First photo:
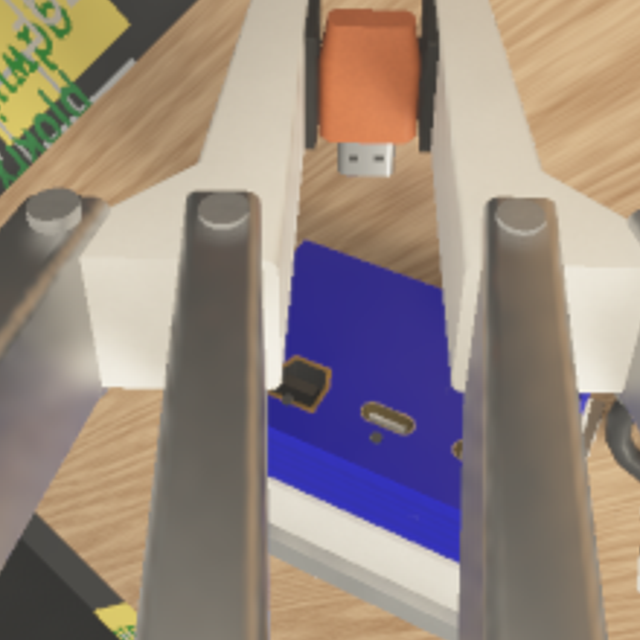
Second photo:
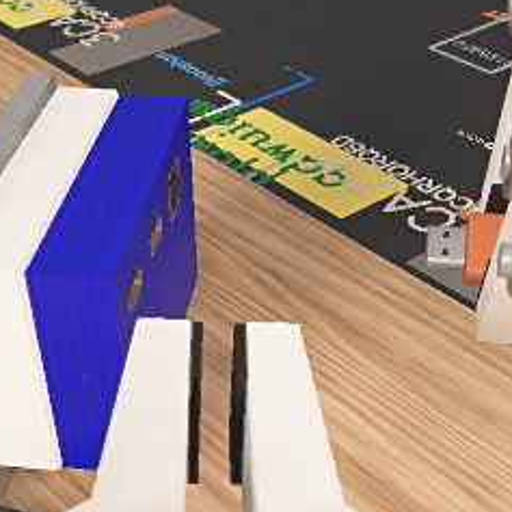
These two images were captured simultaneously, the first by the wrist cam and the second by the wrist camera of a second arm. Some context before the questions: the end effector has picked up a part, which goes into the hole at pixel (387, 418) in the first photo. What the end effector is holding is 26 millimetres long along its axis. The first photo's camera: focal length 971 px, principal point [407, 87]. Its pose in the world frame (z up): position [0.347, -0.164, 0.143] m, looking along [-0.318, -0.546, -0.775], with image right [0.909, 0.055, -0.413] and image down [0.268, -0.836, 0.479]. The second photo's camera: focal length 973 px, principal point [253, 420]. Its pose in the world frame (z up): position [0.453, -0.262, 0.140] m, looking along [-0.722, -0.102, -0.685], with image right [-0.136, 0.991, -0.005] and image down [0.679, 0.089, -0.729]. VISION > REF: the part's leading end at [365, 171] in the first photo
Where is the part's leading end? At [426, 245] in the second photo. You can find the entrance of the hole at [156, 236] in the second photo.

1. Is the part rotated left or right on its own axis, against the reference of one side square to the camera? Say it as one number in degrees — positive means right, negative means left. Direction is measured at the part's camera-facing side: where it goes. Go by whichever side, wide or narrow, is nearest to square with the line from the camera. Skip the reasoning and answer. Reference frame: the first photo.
+1.1

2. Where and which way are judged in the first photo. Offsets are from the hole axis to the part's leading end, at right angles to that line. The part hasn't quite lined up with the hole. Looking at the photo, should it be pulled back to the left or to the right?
It should be pulled back to the right.

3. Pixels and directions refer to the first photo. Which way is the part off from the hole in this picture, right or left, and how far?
Left, 5.5 mm

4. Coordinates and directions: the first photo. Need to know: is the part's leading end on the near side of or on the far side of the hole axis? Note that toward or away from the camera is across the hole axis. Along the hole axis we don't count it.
Far side

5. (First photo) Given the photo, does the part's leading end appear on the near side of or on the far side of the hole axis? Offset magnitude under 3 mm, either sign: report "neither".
Far side

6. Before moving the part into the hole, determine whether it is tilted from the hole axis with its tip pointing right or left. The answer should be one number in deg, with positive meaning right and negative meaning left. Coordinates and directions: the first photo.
0.0

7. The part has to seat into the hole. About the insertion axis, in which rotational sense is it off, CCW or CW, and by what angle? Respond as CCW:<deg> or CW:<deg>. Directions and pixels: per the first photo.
CCW:26.2

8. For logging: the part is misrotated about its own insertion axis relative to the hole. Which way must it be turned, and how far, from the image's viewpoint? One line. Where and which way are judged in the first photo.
clockwise 26.2 degrees
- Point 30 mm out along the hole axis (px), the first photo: [396, 289]
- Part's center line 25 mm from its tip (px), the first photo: [371, 21]
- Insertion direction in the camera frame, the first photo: [-0.06, 0.84, 0.55]
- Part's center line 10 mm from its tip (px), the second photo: [482, 249]
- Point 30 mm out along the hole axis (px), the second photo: [322, 248]
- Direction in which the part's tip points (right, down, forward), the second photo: [-0.99, -0.09, 0.10]
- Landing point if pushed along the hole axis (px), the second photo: [165, 227]
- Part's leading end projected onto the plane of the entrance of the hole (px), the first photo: [356, 391]
